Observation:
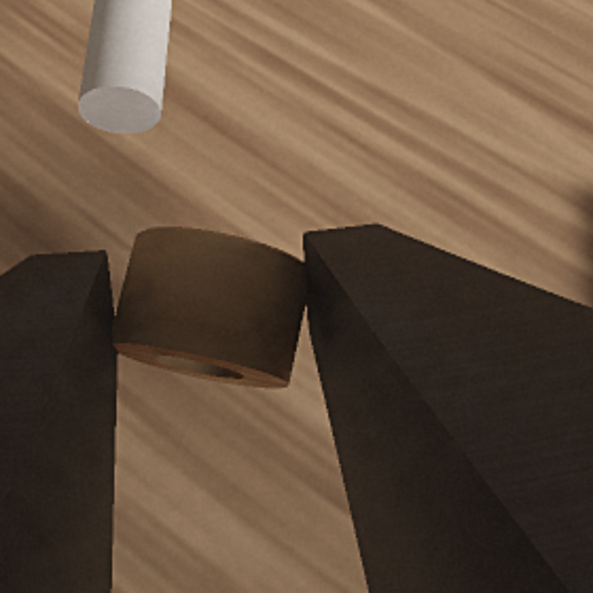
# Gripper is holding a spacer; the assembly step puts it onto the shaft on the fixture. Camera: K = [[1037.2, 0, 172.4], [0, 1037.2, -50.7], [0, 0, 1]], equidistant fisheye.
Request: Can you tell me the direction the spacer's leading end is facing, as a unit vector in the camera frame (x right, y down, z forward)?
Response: [0.23, -0.84, 0.48]
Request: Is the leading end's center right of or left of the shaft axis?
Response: right
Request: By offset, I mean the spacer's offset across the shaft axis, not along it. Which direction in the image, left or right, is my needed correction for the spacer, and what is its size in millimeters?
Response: Left, 9.8 mm
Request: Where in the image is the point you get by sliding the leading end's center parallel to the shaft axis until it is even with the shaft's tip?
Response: (229, 145)
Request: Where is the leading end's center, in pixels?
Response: (223, 254)
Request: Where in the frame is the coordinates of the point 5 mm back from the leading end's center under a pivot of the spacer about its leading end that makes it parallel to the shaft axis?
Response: (220, 309)
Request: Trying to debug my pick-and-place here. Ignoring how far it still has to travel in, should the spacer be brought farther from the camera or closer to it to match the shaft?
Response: Closer
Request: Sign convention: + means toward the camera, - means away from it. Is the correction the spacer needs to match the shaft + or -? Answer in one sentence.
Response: The correction is +.
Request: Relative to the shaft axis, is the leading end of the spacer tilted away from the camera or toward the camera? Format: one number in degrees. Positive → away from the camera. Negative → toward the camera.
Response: -14
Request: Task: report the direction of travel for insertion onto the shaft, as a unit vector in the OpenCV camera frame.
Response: [0.07, -0.73, 0.68]
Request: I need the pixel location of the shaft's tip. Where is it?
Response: (119, 110)
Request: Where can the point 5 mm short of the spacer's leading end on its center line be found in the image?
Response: (210, 312)
